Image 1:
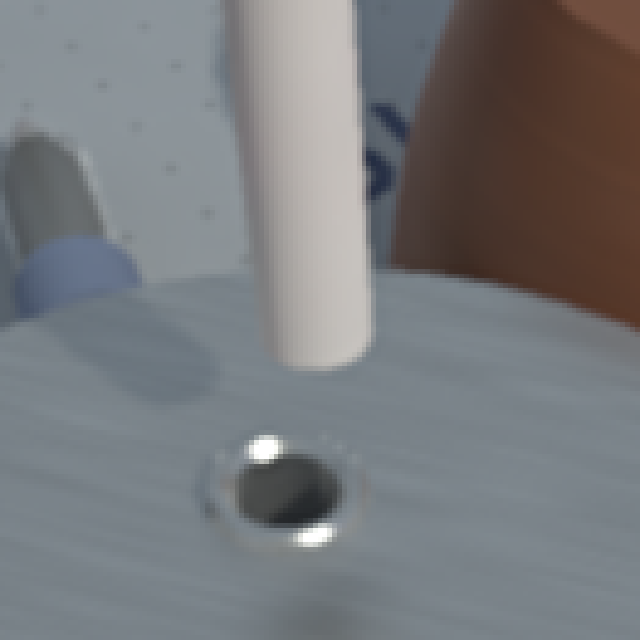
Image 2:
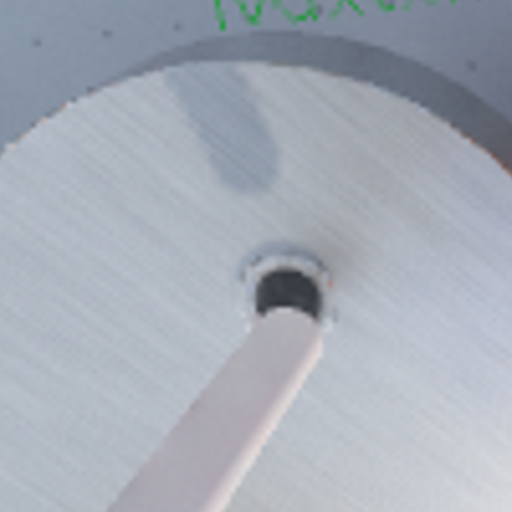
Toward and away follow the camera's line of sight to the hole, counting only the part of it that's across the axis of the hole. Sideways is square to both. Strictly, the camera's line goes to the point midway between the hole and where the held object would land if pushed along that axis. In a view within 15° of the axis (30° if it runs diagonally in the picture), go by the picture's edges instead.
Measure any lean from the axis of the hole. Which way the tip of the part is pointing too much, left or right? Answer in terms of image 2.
It points too much to the right.
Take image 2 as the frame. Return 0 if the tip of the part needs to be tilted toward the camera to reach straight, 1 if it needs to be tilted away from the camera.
1
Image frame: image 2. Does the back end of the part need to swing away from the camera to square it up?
No
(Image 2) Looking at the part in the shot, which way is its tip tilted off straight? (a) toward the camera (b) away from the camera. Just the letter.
a
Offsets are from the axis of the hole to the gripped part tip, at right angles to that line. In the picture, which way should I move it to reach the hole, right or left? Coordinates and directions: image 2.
left
